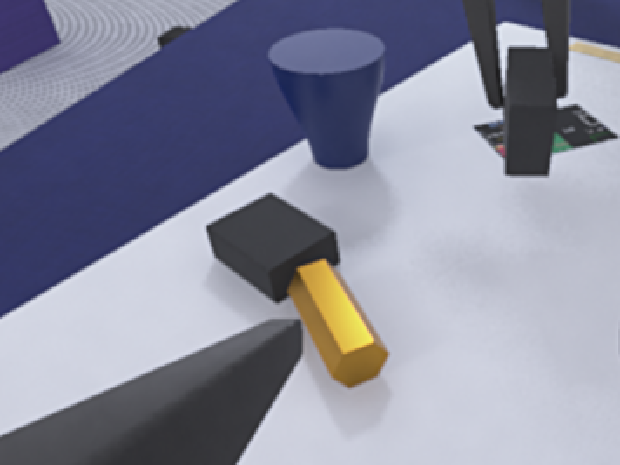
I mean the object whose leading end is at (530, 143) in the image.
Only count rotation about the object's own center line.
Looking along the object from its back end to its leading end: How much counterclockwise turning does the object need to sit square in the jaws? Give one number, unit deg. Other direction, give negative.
-16
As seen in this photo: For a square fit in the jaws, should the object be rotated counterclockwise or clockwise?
counterclockwise
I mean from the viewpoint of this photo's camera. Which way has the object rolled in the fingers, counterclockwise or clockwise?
clockwise
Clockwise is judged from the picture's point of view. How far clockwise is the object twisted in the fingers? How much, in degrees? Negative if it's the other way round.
16
